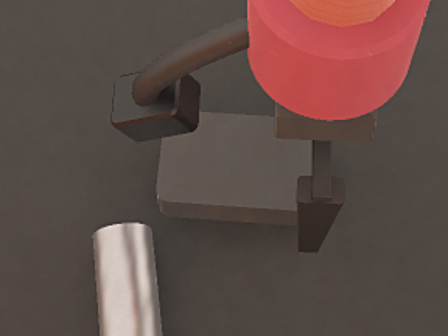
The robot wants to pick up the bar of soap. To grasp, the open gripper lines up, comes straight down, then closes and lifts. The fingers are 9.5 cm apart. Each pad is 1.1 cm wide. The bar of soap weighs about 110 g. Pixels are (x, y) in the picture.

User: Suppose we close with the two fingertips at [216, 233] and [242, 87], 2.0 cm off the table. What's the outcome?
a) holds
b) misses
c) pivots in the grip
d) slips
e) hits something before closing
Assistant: a
